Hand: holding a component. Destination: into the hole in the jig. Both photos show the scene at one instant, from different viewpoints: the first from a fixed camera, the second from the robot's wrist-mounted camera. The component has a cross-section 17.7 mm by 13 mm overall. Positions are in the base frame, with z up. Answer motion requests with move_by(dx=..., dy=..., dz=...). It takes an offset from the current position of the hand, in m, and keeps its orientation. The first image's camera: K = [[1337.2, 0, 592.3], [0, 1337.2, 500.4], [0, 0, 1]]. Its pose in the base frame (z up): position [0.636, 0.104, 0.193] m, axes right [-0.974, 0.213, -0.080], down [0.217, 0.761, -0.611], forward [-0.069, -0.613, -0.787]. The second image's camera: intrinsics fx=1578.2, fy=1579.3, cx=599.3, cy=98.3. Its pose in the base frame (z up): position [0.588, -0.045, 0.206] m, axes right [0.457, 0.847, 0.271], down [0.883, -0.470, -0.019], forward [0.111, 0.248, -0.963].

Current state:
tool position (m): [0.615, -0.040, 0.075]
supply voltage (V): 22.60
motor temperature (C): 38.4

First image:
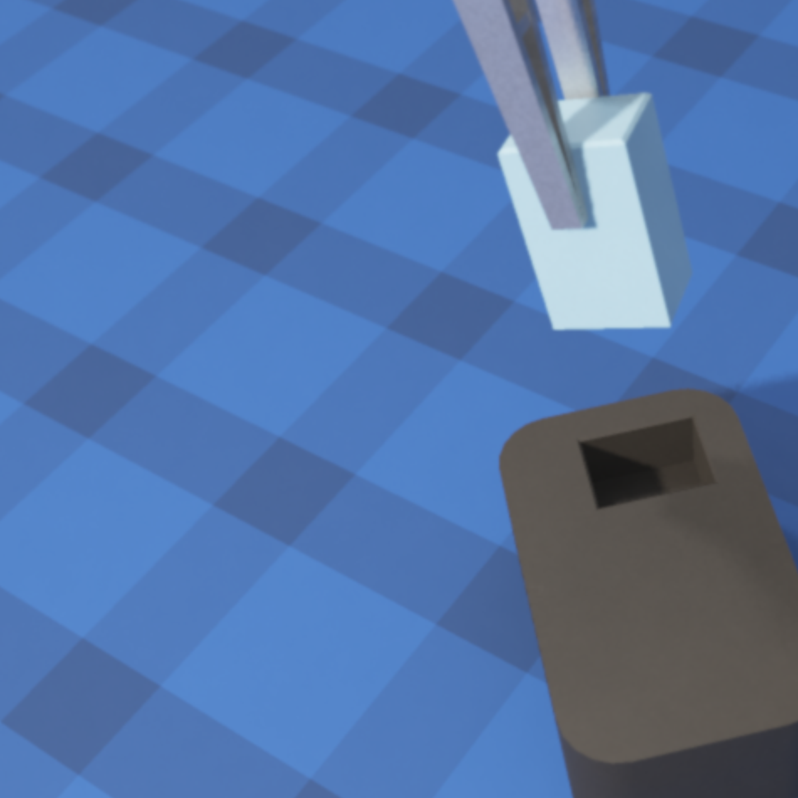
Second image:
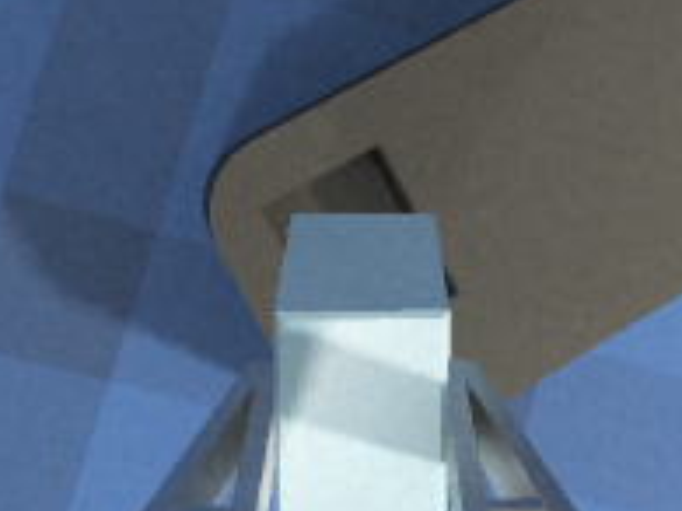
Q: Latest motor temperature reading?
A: 38.4 C
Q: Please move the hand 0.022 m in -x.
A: move_by(dx=-0.022, dy=0.000, dz=0.000)
